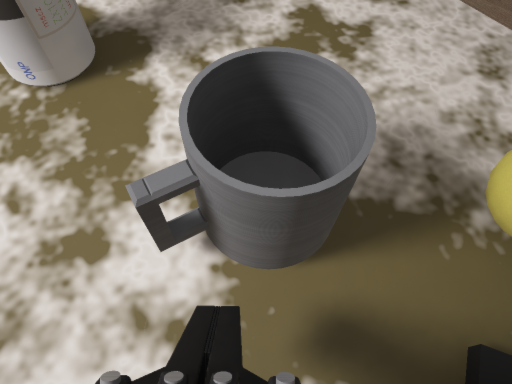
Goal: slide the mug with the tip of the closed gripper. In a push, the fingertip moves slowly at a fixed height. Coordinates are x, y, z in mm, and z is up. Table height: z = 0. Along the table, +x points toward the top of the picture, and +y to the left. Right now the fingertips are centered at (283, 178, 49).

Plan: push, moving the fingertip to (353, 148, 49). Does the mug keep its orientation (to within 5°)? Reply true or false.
false

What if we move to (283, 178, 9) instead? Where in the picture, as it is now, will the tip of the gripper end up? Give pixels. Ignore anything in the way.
(223, 347)

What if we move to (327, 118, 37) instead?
(347, 242)
